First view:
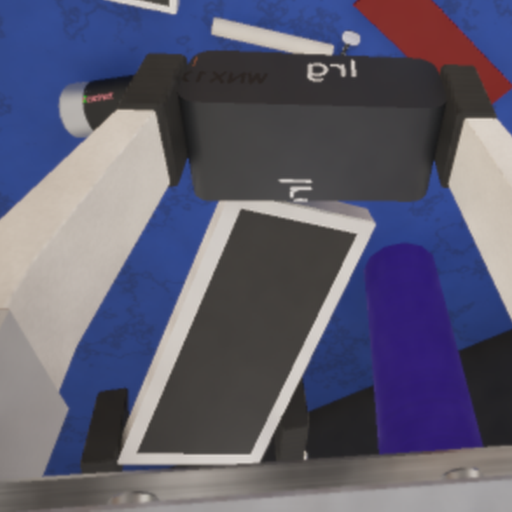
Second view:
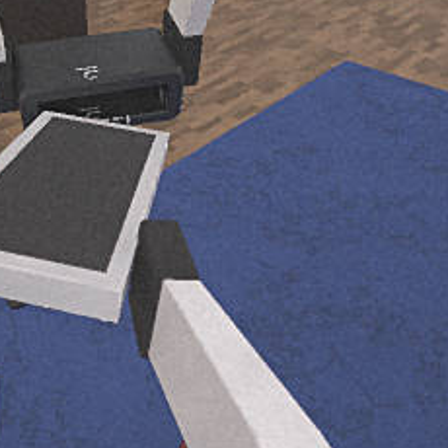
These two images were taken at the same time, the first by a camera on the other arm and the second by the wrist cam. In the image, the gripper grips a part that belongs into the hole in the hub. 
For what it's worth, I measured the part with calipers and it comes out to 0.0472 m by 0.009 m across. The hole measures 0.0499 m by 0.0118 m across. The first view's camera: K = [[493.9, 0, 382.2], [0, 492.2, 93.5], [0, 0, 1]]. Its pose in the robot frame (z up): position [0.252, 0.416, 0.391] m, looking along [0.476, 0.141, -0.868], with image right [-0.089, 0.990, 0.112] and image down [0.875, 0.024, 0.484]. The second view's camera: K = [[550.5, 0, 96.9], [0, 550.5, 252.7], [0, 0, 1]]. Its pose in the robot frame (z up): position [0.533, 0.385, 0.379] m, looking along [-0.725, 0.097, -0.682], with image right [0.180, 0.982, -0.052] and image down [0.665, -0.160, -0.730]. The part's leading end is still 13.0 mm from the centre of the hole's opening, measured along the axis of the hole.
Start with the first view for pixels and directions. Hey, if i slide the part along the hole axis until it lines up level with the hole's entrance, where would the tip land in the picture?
(306, 168)
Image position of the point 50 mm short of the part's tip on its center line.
(247, 329)
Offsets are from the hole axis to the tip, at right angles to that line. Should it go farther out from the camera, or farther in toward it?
Farther in toward the camera, 2.1 mm.
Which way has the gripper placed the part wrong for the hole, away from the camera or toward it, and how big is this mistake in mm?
Away from the camera, 2.1 mm.
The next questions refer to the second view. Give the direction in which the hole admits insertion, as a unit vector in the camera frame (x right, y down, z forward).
[-0.18, -0.74, 0.65]
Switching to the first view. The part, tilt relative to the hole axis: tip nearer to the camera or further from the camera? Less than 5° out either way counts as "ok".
further
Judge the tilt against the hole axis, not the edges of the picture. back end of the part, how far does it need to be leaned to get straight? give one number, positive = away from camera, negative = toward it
+19.6°
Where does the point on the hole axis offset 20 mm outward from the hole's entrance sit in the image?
(313, 220)
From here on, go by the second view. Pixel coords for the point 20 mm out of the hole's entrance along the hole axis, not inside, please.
(115, 138)
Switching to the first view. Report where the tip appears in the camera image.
(306, 199)
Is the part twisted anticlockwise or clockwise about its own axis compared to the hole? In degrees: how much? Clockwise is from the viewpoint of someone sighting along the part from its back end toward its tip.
clockwise, 8.9°
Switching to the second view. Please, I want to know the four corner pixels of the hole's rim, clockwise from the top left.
(38, 103), (168, 85), (166, 111), (42, 129)
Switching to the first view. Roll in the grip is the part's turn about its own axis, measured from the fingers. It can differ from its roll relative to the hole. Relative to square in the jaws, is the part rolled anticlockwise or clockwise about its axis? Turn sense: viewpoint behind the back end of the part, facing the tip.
clockwise
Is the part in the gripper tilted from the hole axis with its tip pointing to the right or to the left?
right
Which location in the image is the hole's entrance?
(314, 173)
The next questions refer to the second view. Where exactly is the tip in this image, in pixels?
(105, 133)
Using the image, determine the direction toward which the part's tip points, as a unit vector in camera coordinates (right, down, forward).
[0.20, -0.50, 0.84]
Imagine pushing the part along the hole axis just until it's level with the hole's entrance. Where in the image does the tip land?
(98, 113)
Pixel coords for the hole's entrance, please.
(104, 107)
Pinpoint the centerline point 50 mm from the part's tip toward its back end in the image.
(72, 186)
